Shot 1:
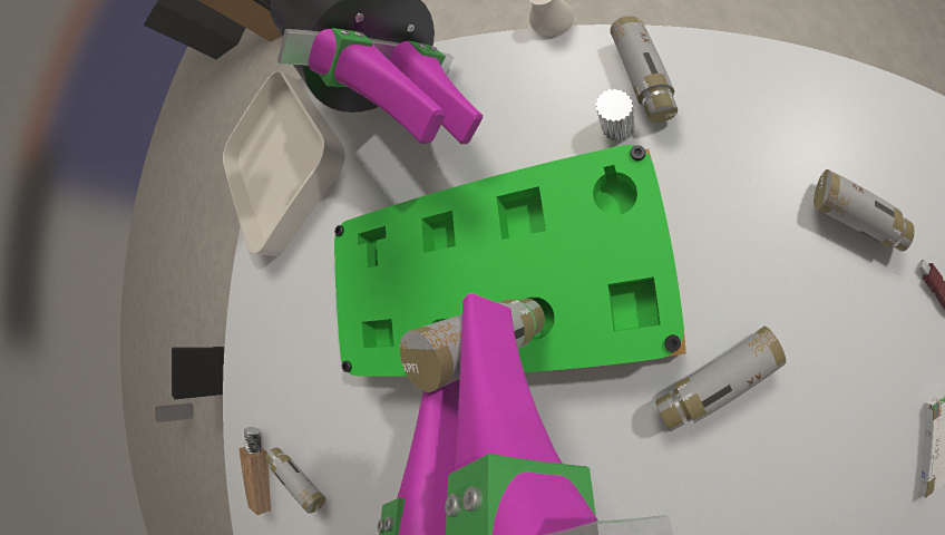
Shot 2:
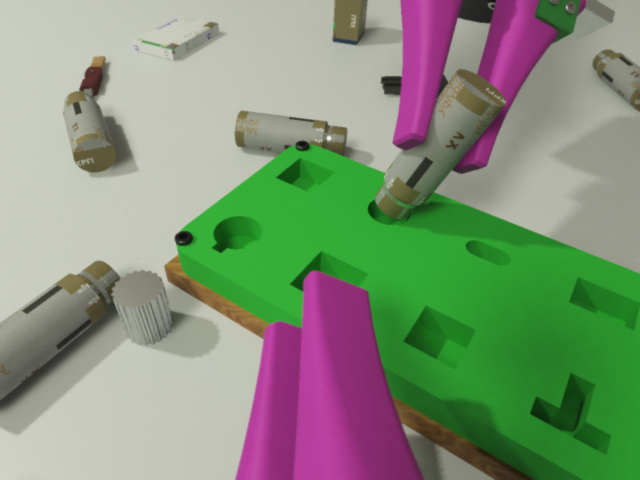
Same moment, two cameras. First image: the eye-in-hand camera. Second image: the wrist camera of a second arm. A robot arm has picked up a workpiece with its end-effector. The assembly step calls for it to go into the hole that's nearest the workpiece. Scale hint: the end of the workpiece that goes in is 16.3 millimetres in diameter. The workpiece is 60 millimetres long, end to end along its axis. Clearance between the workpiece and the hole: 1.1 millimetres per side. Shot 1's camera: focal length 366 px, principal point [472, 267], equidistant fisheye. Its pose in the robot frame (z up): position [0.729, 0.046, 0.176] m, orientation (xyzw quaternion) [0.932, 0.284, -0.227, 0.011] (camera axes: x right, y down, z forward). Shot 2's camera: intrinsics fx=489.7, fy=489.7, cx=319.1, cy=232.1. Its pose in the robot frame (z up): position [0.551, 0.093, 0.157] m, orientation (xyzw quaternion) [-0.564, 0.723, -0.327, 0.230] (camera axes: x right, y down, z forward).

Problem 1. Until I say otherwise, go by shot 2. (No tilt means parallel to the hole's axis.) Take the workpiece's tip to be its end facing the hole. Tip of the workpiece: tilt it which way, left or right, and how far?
23° to the right

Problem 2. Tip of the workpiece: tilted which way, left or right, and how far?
23° to the left

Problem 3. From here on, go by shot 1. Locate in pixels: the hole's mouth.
[533, 318]

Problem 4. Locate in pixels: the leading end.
[529, 316]

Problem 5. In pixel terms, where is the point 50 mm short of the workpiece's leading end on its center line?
[442, 352]

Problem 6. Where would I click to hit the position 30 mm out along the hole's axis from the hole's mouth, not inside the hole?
[510, 320]

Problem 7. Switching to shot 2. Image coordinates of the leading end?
[391, 205]

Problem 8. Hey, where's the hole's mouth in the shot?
[389, 210]

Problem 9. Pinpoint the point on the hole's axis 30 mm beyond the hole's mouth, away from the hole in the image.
[399, 151]

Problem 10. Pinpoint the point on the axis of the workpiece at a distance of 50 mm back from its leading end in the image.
[463, 110]

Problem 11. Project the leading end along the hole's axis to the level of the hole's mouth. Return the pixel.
[390, 212]

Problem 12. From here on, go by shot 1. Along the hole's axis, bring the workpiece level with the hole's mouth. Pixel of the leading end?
[531, 316]
